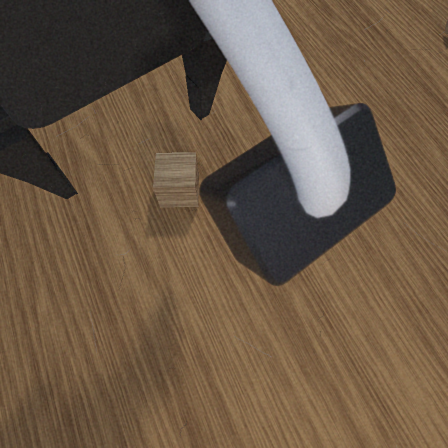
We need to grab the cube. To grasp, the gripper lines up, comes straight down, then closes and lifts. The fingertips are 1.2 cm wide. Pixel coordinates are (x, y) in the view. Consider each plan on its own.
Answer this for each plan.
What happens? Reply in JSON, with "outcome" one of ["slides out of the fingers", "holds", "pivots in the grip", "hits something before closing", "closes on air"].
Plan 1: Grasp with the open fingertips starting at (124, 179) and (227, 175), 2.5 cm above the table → {"outcome": "holds"}
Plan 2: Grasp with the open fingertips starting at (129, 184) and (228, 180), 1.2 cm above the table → {"outcome": "holds"}
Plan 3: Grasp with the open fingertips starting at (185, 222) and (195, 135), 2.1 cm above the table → {"outcome": "holds"}
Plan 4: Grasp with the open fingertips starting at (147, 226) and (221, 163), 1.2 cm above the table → {"outcome": "slides out of the fingers"}
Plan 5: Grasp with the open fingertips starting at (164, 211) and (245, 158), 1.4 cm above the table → {"outcome": "slides out of the fingers"}
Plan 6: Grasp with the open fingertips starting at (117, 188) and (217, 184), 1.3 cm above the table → {"outcome": "holds"}
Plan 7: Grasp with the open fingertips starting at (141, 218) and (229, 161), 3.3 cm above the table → {"outcome": "slides out of the fingers"}
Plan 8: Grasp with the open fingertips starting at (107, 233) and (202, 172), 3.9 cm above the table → {"outcome": "closes on air"}
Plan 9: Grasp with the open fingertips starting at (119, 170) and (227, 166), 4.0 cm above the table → {"outcome": "closes on air"}
